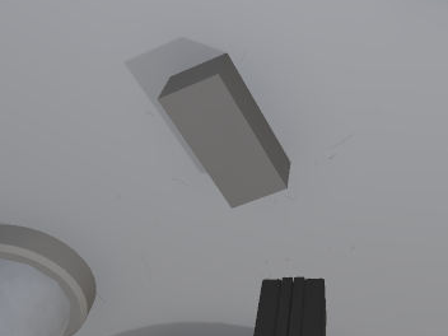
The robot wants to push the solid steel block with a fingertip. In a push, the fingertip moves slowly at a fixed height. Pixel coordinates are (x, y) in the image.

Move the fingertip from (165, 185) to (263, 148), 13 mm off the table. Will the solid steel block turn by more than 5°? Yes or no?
Yes
